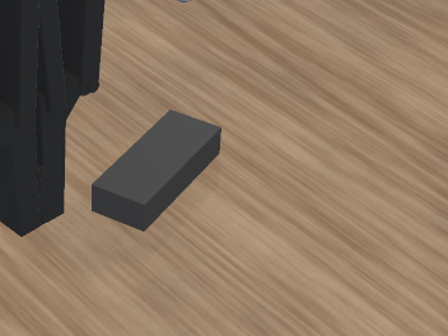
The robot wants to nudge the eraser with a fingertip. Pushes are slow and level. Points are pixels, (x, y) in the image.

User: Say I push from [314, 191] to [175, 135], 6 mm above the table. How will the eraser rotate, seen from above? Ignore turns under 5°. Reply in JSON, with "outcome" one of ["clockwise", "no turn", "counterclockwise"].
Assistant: {"outcome": "counterclockwise"}
